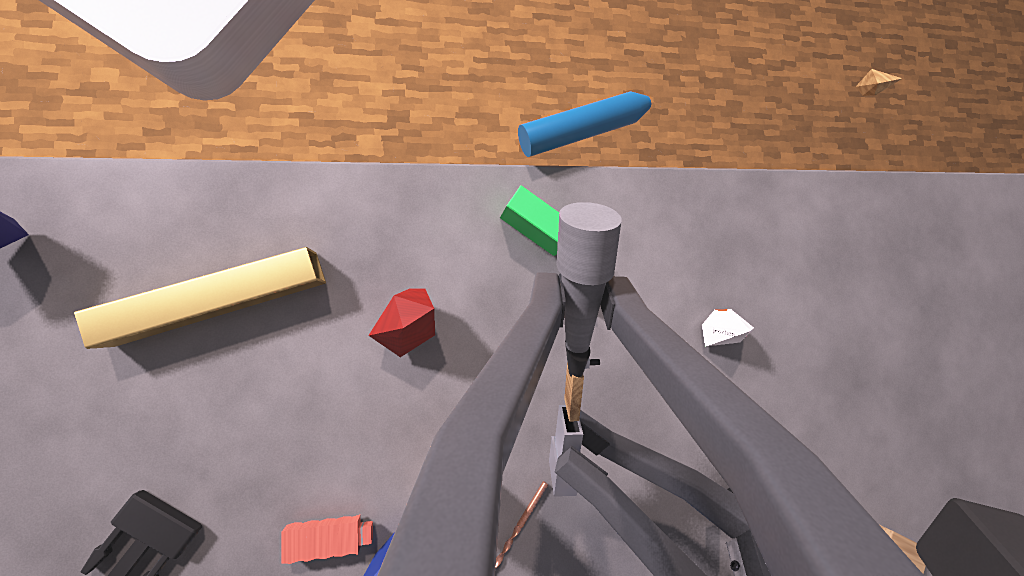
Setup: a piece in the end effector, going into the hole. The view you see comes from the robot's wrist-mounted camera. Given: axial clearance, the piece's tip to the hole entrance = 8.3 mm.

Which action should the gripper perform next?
Move the piece 2.2 mm away from the viewer. Then slide it straight in.
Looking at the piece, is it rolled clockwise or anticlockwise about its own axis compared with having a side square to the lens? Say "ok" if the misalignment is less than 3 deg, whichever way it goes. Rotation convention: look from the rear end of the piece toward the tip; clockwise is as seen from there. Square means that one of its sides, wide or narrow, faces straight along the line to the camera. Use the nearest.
anticlockwise
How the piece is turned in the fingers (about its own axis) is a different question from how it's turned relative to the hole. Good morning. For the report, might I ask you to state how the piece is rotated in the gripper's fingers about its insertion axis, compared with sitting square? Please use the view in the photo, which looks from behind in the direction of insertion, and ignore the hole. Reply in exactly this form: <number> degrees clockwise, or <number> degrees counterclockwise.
6 degrees counterclockwise
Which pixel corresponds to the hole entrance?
(570, 419)
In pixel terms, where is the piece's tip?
(571, 410)
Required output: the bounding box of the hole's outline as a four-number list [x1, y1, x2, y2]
[561, 406, 579, 432]
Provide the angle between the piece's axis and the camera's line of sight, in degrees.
42 deg
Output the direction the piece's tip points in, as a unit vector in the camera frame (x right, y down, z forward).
[0.01, 0.86, 0.52]
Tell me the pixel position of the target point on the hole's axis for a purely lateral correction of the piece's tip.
(572, 406)
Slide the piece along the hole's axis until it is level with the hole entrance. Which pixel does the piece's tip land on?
(569, 423)
